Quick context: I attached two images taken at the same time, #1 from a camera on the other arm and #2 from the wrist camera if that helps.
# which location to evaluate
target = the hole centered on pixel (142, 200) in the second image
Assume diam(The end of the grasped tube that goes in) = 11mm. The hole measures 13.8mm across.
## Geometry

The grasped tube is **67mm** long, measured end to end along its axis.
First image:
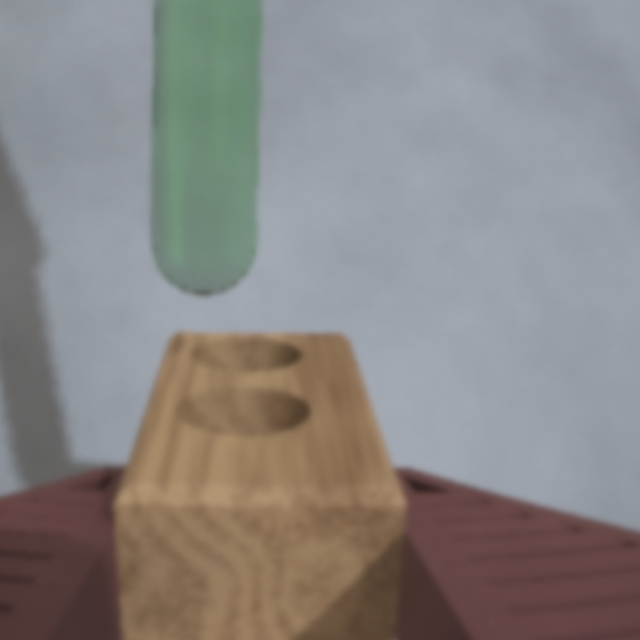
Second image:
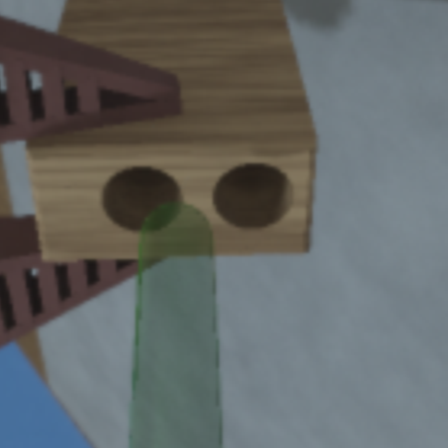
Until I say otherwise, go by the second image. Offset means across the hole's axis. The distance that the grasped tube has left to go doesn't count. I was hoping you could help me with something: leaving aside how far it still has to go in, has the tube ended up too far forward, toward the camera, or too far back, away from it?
forward
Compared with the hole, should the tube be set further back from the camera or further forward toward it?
Further back
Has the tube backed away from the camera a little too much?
No
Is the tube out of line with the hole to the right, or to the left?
right
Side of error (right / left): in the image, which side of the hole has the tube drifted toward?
Right
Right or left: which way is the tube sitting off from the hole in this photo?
right
